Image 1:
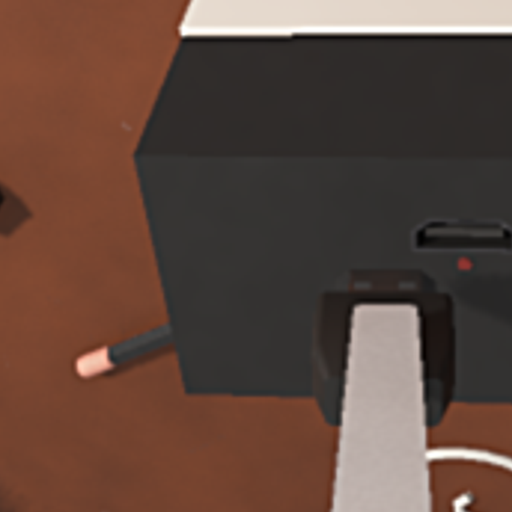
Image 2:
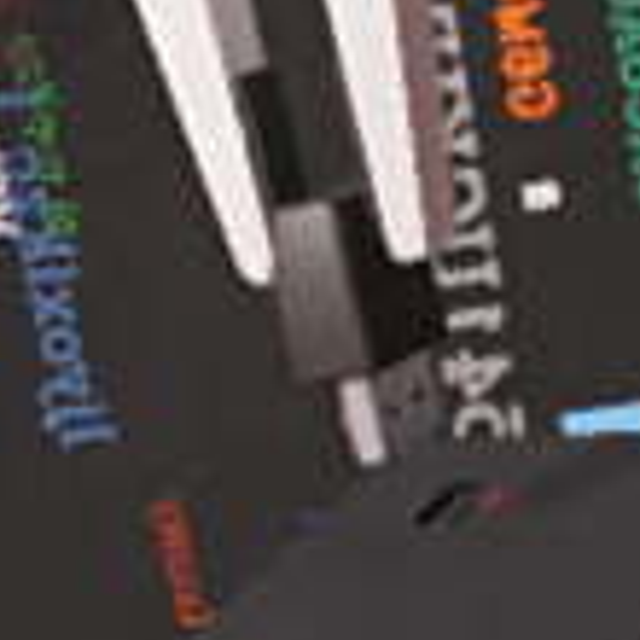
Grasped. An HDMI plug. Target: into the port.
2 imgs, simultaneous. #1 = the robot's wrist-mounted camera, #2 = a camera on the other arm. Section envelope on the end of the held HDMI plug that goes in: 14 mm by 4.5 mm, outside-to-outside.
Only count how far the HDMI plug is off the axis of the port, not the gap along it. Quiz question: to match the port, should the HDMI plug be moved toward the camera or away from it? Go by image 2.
Away from it
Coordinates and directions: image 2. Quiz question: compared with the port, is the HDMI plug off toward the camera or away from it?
Toward it
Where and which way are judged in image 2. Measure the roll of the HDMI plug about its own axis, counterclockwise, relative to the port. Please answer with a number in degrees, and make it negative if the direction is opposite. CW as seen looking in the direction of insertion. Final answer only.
-3
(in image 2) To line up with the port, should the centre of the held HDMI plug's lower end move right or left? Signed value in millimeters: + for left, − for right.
-4.3
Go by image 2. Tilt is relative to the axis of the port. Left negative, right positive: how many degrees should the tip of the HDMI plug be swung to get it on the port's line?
-3°
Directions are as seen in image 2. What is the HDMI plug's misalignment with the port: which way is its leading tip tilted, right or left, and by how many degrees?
Right, 3 degrees
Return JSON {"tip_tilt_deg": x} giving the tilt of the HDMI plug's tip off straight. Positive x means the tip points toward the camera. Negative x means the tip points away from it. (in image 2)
{"tip_tilt_deg": 7}
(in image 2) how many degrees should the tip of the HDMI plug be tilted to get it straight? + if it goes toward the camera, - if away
-7°
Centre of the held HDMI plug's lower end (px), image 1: [385, 282]
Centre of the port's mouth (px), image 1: [464, 235]
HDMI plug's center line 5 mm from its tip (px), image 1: [384, 302]
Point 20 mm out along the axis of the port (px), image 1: [457, 328]
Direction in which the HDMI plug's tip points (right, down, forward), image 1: [0.03, -0.58, 0.82]
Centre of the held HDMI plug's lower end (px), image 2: [396, 446]
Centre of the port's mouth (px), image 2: [449, 503]
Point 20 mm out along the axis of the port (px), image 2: [417, 324]
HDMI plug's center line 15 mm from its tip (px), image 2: [361, 304]
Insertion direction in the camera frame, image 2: [0.14, 0.92, 0.37]
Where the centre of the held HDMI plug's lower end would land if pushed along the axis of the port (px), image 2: [414, 540]
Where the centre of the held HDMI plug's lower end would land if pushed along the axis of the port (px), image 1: [391, 236]
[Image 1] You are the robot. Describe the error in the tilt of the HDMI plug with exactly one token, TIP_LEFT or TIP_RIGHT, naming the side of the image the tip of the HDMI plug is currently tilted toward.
TIP_LEFT
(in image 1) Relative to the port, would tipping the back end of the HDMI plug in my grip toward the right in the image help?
No
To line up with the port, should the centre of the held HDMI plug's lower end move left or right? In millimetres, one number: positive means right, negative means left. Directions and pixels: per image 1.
+10.5
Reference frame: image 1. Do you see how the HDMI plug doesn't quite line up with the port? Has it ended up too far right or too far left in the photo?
It's ended up too far left.
